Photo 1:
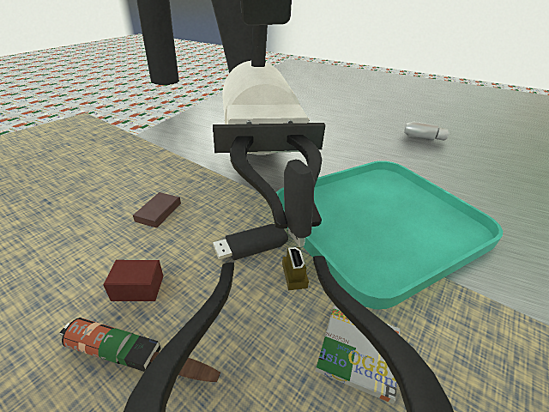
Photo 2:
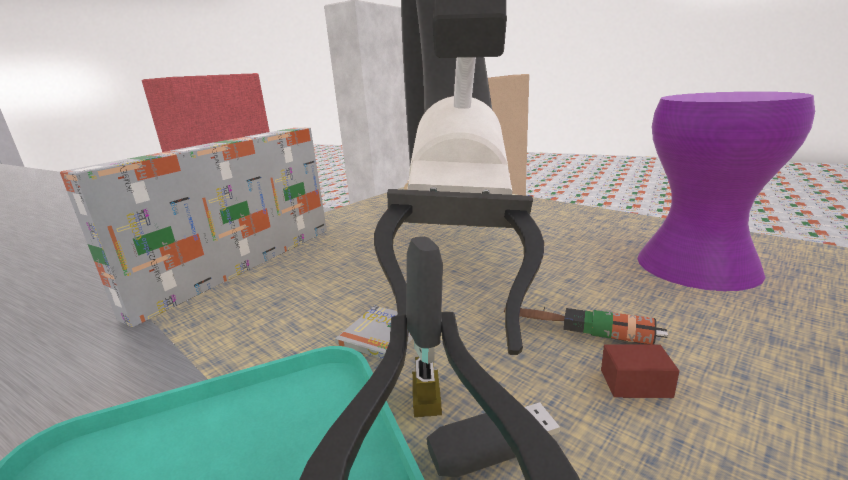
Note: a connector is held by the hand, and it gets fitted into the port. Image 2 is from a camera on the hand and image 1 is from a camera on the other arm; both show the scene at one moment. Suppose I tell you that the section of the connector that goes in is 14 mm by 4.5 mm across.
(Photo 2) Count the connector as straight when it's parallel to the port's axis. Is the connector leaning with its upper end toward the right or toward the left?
Its upper end is leaning toward the right.
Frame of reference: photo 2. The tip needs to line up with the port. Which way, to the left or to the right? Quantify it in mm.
Right, 0.3 mm
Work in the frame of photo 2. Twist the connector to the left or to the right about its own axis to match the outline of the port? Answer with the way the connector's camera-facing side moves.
Left
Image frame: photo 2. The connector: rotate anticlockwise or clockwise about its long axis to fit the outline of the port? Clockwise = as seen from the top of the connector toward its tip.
Clockwise
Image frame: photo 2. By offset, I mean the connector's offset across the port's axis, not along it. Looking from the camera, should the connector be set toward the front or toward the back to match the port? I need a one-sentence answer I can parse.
It should be set toward the back.
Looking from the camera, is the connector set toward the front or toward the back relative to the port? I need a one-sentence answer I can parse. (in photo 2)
It is set toward the front.
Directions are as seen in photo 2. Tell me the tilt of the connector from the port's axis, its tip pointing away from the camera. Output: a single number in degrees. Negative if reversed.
0
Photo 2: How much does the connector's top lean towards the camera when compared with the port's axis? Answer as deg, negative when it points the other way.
0
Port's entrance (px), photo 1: x=296, y=257
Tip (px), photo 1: x=297, y=238
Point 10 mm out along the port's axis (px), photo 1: x=298, y=245
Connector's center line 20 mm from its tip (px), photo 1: x=297, y=212
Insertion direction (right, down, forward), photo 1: [-0.05, 0.80, 0.60]
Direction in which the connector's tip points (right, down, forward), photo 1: [0.03, 0.79, 0.62]
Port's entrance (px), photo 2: x=424, y=368
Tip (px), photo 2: x=422, y=353
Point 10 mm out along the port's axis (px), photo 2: x=423, y=349
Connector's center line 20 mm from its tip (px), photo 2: x=423, y=312
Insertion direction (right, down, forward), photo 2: [0.06, 0.93, 0.37]
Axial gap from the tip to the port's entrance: 11.1 mm
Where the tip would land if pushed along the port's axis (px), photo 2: x=424, y=375
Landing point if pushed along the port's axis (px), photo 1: x=295, y=252
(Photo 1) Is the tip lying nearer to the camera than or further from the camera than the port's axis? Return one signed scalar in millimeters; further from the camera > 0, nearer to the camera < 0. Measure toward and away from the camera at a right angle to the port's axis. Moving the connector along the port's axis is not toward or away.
4.3
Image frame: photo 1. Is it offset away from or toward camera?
Away
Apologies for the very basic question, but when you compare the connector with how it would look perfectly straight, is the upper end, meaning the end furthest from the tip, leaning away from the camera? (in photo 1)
No
